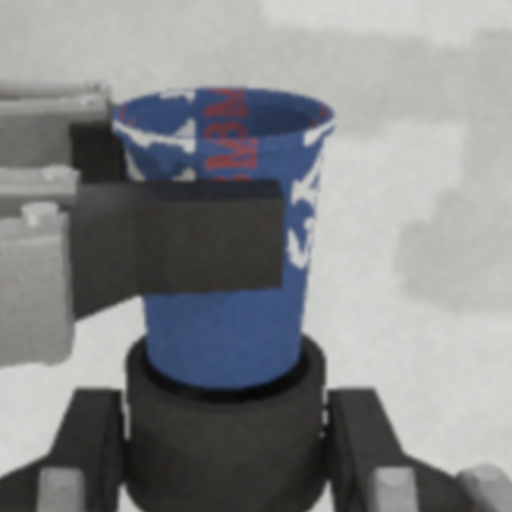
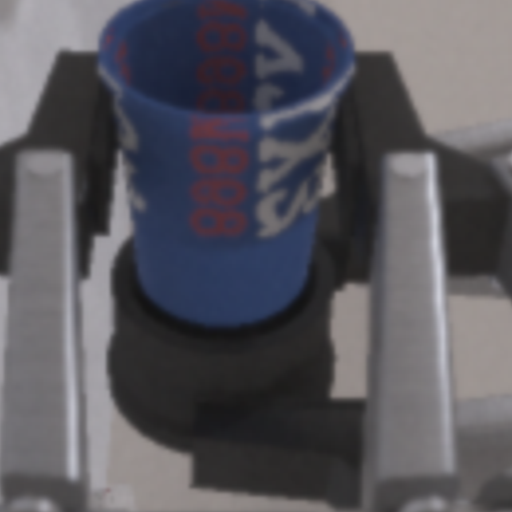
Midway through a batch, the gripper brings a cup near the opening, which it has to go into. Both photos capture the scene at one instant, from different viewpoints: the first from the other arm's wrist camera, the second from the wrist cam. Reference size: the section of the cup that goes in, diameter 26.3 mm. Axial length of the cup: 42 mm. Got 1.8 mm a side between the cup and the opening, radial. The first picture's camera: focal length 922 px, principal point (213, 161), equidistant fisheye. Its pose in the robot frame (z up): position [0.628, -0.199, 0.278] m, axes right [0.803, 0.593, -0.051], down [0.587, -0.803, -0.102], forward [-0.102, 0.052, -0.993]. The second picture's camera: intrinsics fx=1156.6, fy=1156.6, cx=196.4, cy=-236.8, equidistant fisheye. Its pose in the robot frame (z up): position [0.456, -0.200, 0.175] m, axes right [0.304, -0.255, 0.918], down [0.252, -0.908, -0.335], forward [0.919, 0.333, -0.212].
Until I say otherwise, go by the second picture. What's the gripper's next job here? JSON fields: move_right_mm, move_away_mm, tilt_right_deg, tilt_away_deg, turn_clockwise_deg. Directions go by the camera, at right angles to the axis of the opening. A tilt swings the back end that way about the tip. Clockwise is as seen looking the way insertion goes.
{"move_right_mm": 0.1, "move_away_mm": 0.4, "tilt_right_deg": 0, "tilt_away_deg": 0, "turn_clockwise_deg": 0}
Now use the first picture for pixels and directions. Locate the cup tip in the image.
(223, 348)
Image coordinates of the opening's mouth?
(225, 359)
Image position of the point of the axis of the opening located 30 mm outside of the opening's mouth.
(226, 196)
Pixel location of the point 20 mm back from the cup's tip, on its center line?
(223, 242)
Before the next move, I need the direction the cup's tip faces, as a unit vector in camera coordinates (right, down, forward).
[0.00, 0.96, 0.29]
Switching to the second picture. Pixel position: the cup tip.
(222, 265)
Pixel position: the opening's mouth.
(222, 273)
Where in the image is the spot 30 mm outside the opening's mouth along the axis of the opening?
(225, 124)
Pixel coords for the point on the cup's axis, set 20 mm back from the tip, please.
(224, 169)
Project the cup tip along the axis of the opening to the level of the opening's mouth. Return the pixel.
(222, 275)
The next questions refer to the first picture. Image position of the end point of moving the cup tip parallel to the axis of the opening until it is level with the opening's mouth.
(223, 359)
